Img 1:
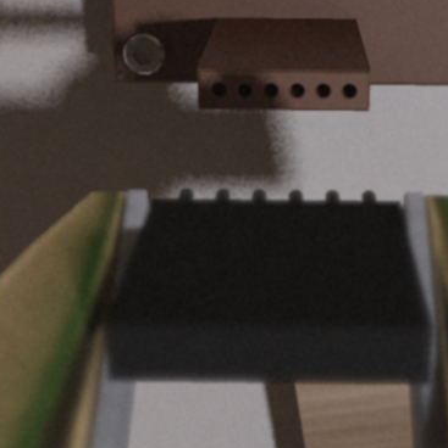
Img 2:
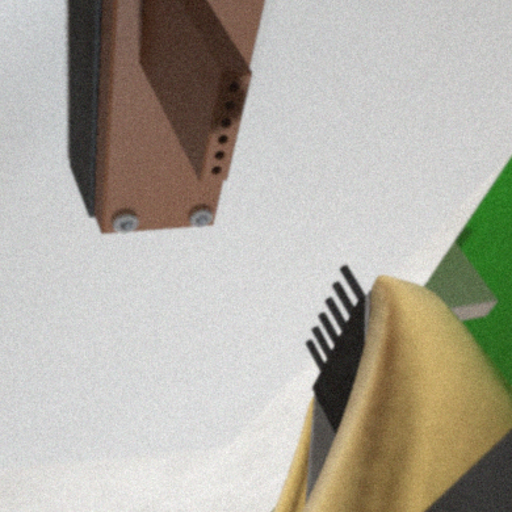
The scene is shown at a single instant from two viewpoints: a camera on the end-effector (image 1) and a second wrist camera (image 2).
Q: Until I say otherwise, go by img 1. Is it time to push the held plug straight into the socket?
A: Yes. It's lined up and straight, so slide it straight in.
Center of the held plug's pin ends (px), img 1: (277, 195)
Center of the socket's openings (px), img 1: (283, 90)
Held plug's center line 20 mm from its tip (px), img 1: (272, 282)
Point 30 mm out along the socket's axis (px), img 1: (279, 159)
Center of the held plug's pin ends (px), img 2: (325, 307)
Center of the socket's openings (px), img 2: (225, 131)
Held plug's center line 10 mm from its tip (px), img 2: (354, 359)
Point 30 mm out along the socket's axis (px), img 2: (292, 251)
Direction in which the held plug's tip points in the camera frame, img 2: [-0.46, -0.79, 0.41]
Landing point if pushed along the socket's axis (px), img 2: (225, 131)
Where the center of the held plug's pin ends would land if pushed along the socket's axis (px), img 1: (283, 89)
